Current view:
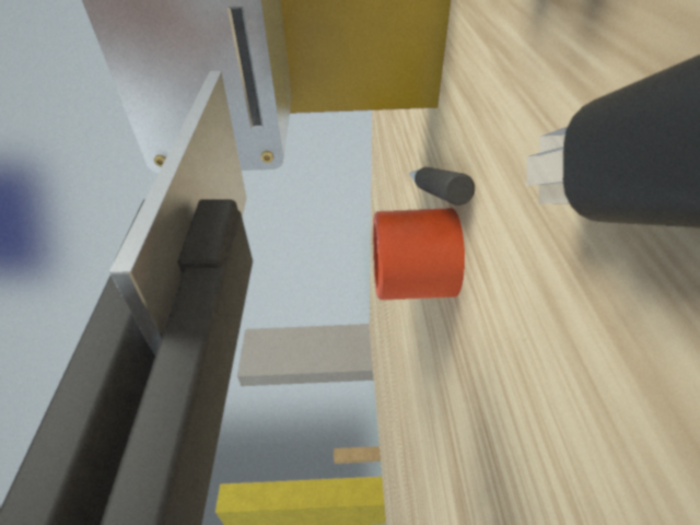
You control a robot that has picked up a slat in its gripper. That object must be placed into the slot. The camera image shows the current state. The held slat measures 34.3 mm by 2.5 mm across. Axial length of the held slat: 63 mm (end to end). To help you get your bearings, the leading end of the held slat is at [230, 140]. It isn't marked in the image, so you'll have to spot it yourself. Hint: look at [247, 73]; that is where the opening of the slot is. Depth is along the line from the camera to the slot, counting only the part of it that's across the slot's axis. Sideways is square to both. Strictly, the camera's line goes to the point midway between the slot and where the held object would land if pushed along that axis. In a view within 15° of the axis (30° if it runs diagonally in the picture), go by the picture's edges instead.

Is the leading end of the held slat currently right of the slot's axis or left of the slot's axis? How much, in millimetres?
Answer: Right, 1.3 mm

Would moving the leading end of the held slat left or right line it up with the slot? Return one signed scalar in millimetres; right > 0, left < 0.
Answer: -1.3

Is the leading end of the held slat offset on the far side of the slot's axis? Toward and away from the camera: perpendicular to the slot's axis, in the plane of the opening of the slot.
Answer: Yes

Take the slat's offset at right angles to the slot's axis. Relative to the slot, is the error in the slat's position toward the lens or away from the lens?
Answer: Away from the lens

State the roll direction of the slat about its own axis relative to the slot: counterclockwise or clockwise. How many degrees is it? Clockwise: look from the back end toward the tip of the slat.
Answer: Clockwise, 1.2 deg

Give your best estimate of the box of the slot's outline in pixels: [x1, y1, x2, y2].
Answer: [229, 9, 261, 127]

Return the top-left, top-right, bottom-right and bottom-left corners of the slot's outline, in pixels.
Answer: [229, 9], [241, 9], [261, 126], [252, 127]

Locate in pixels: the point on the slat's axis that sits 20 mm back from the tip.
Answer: [215, 186]

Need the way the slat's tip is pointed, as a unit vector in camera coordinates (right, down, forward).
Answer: [-0.04, -0.70, 0.72]

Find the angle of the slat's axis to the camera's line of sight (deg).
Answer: 30.9 deg

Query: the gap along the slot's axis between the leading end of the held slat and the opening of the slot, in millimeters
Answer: 36.2 mm

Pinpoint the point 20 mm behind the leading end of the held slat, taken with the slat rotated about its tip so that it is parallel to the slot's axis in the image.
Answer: [215, 186]

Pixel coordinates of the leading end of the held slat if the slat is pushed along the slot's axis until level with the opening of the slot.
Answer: [249, 82]
